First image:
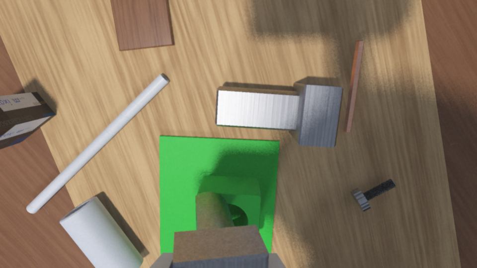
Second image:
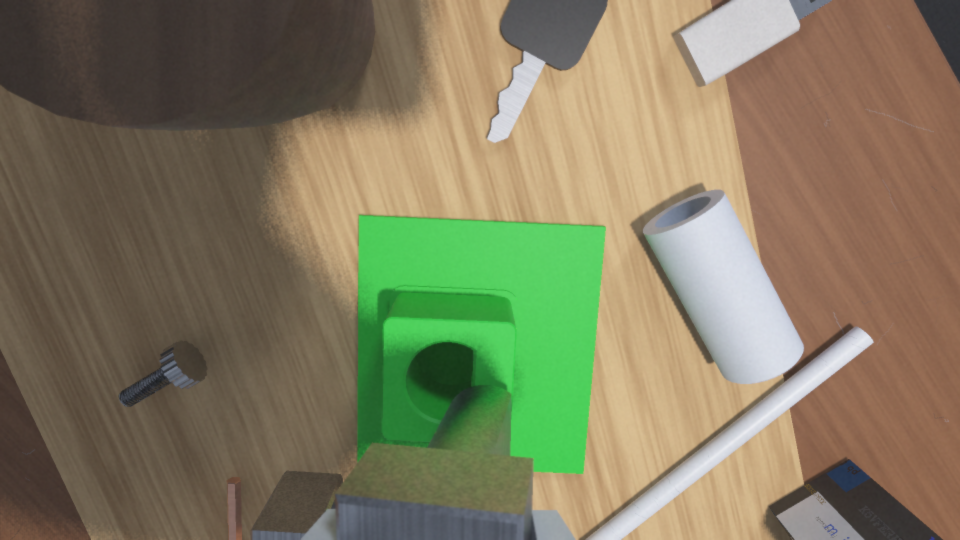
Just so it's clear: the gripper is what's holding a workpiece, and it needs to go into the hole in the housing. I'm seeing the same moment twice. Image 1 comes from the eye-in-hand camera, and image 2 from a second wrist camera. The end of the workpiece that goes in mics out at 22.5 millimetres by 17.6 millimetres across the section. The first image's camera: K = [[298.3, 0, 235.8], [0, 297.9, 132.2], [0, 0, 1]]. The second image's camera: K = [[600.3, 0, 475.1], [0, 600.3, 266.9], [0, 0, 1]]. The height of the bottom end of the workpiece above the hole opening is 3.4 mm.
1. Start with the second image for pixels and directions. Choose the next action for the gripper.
Tilt the workpiece's back end 10° to the right, pivoting on its tip. Roll it 2° clockwise, as seen from its back end. Move the workpiece 11.2 mm to the left and 9.4 mm nearer to the camera. Then slide it straight in.
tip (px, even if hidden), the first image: [207, 209]
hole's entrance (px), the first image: [227, 223]
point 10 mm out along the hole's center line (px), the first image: [227, 232]
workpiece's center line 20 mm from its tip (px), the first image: [210, 229]
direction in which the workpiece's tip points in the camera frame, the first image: [-0.17, -0.22, 0.96]
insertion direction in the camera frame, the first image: [0.00, -0.21, 0.98]
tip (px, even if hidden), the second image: [487, 422]
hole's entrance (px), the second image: [447, 383]
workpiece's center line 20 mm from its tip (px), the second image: [474, 459]
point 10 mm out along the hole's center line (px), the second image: [445, 398]
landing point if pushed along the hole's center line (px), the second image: [487, 416]
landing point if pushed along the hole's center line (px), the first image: [208, 207]

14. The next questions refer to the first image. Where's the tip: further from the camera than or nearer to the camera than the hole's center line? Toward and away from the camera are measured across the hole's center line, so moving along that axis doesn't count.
nearer

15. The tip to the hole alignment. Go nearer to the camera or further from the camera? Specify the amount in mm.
8.3 mm further
